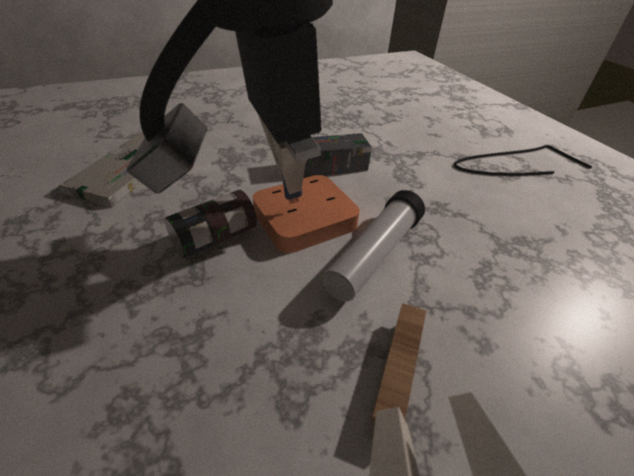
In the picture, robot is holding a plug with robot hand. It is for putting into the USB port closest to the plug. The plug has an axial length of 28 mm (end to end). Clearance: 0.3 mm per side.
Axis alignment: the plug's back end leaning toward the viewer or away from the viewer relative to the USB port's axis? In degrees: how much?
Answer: Hard to tell from this view: somewhere between 11° toward and 19° away. A closer look or another angle would help.
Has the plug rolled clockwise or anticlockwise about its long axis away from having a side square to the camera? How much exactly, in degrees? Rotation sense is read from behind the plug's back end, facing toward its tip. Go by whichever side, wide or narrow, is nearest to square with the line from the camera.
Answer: Can't tell exactly from this view: probably between 1° clockwise and 36° anticlockwise. I'd look again from closer, or from another side.
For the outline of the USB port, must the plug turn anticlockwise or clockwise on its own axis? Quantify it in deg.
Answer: Hard to tell from this view: somewhere between 25° clockwise and 12° anticlockwise. I'd look again from closer, or from another side.
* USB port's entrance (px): [292, 210]
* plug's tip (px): [294, 202]
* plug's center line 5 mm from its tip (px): [293, 197]
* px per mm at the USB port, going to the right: 1.2
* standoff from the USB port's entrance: 0.0091 m
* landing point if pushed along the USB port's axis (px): [294, 211]
